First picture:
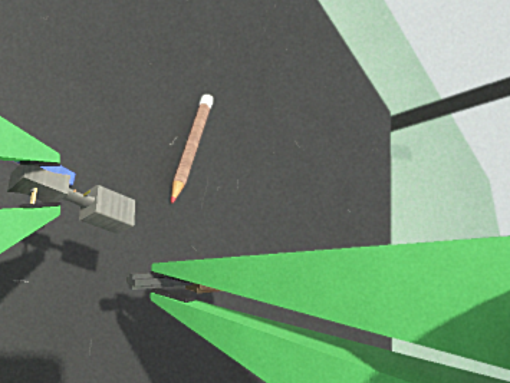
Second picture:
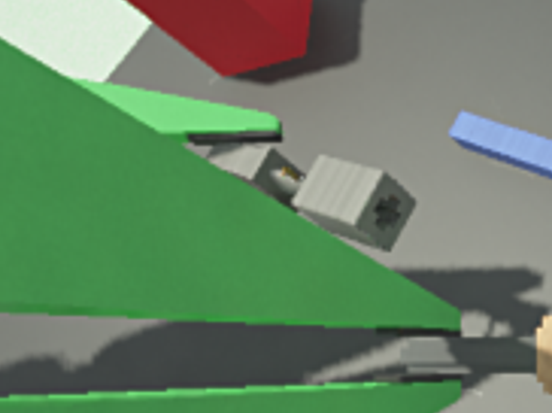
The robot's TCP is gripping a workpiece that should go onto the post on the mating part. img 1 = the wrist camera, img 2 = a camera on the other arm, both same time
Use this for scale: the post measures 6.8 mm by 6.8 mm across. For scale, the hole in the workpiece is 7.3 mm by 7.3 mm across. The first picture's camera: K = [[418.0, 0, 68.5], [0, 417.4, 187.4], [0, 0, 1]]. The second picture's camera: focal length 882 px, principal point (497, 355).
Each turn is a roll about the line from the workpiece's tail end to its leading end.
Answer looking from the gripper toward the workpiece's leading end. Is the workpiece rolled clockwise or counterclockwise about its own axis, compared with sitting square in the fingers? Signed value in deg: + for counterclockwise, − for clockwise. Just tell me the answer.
23.1
